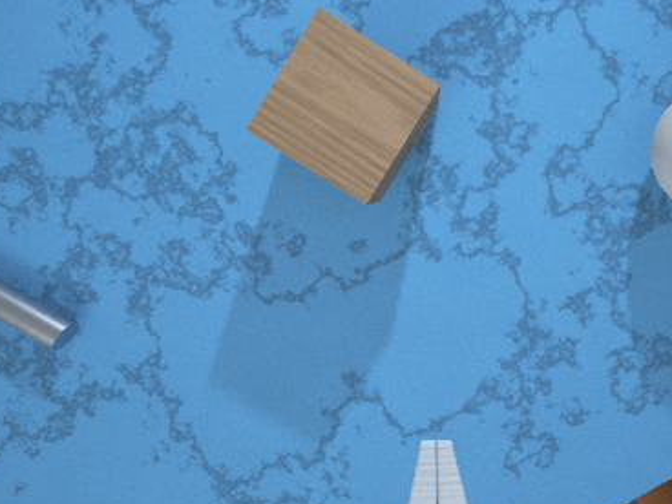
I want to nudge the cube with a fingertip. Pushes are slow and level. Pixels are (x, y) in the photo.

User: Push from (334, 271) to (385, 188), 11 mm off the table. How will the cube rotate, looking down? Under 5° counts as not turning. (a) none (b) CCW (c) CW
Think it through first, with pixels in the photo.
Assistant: In the photo, it goes mostly up.
The center of mass is at (353, 116). Projected to the push's height, it's at (358, 121).
The push's line passes right of the center of mass.
Pushing up, right of the center of mass, turns it counterclockwise.
Answer: b
